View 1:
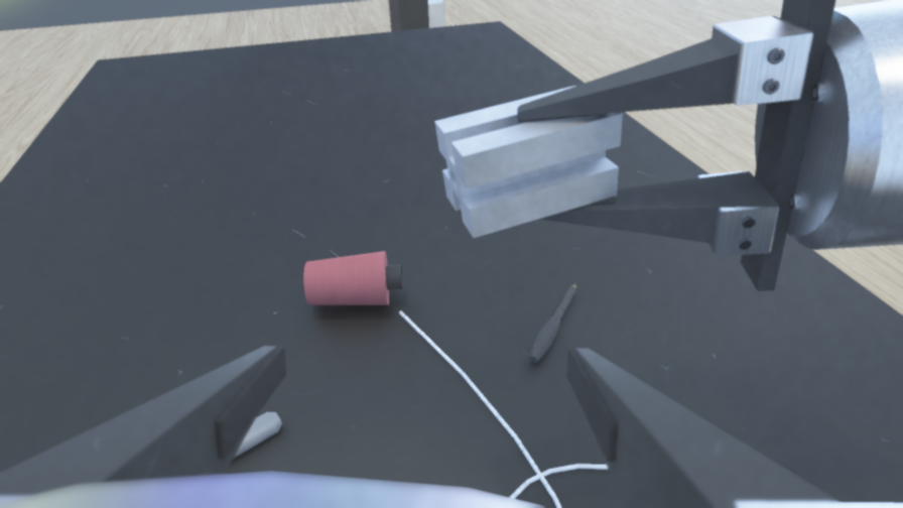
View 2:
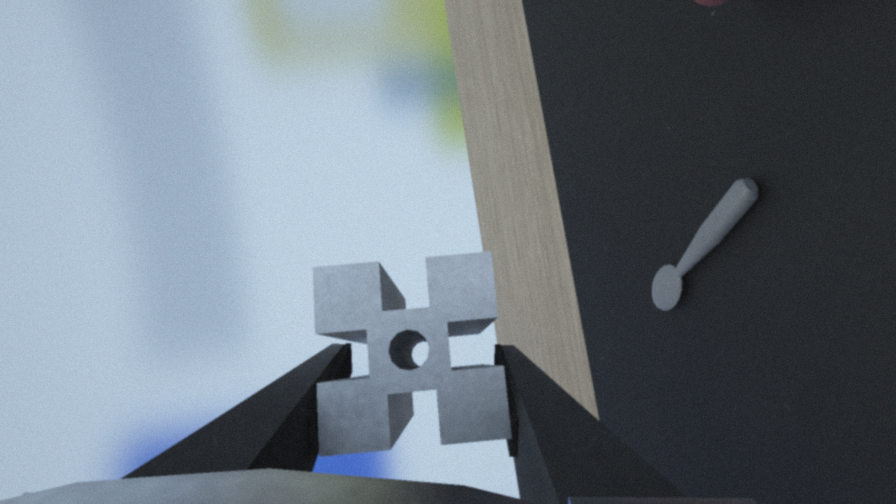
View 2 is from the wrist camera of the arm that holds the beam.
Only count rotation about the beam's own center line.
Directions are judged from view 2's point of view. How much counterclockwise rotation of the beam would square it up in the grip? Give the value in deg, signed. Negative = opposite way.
-6
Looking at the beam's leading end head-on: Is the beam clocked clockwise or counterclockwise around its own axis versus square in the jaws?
clockwise
